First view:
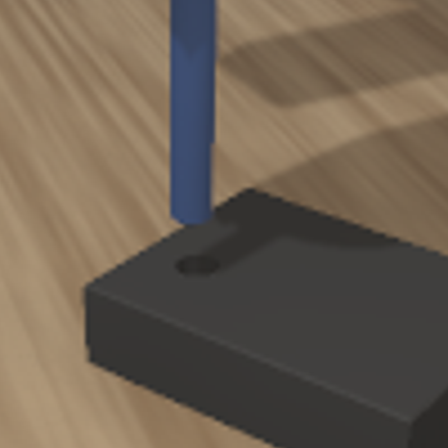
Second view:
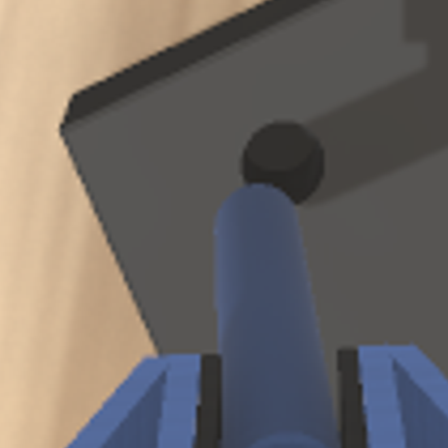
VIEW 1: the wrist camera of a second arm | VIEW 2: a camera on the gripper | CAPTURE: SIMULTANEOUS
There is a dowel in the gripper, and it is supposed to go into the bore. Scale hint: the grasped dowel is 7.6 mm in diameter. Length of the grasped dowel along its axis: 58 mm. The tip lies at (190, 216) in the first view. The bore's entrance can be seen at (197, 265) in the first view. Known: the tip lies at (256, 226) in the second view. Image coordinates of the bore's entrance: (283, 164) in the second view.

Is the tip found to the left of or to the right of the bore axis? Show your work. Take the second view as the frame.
Tip at (256, 226), bore at (283, 164)
Gap along the axis ≈ 11.9 mm
Pushed straight in, it lands at (254, 191)
Its miss has a component of 28.8 px to the left
Scale that way ≈ 10.39 px/mm
Offset = 28.8 / 10.39 = 2.8 mm
So: left

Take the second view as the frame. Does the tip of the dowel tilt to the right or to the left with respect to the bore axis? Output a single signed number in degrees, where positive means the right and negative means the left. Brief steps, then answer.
Tip at (256, 226)
30 mm back along its center line: (269, 341)
If it were straight, that would be at (264, 339)
The difference has a component of 5.0 px to the right
At about 13.53 px/mm, that's 5.0 / 13.53 = 0.4 mm
Its back end leans asin(0.4 / 30) = 1° that way, so its tip points to the left
So: -1

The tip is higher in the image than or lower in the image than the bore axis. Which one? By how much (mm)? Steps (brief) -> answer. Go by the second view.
Tip at (256, 226), bore at (283, 164)
Gap along the axis ≈ 11.9 mm
Pushed straight in, it lands at (254, 191)
Its miss has a component of 26.8 px toward the bottom of the picture
Scale that way ≈ 10.7 px/mm
Offset = 26.8 / 10.7 = 2.5 mm
So: lower, 2.5 mm

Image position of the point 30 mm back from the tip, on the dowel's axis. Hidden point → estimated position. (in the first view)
(193, 51)

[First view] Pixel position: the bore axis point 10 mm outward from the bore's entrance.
(197, 216)

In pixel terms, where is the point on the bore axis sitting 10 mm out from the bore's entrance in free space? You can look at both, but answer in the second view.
(286, 191)

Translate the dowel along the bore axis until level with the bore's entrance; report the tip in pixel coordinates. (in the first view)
(190, 274)

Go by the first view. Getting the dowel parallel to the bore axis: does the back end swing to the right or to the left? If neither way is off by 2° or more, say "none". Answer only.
none
